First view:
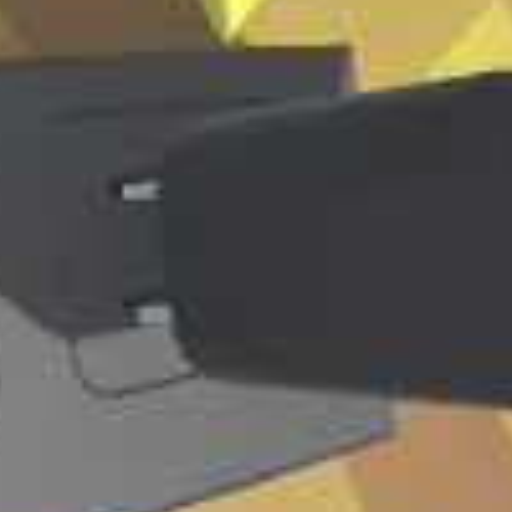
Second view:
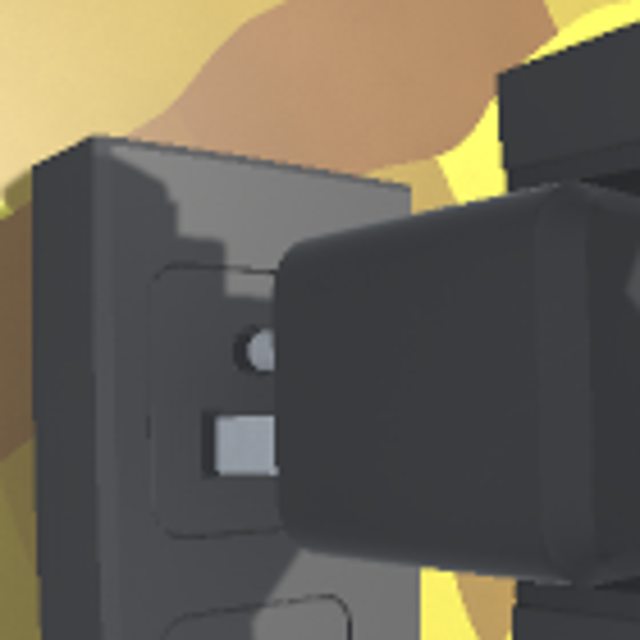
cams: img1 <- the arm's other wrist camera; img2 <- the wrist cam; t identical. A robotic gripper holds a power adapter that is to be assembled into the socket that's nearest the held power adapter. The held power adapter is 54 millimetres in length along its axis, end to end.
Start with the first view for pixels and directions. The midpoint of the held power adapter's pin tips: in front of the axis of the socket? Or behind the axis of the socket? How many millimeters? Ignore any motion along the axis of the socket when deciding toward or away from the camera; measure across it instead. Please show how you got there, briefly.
The first view: tip at (192, 243), socket at (186, 240)
The second view: tip at (262, 400), socket at (255, 400)
Let g be the gap along the axis, d the offset away from the first view's camera, and s the offset downward in the first view
s ≈ 0.4 mm
In the first view it looks 0.6 mm out along the axis: 0.6 g + 0.8 d = 0.6
In the second view it looks 0.0 mm across the axis (down is positive): -0.99 d + 0.13 s = 0.0
Solving: g = 0.9 mm, d = 0.1 mm
Final answer: 0.1 mm behind
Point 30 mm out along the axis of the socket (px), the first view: (387, 229)
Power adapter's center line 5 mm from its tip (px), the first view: (221, 242)
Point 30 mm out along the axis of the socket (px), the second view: (434, 391)
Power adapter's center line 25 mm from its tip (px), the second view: (409, 393)
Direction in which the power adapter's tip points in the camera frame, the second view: [-0.61, 0.02, 0.79]
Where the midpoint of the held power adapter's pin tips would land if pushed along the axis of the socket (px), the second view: (257, 400)
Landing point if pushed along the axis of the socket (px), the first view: (186, 243)
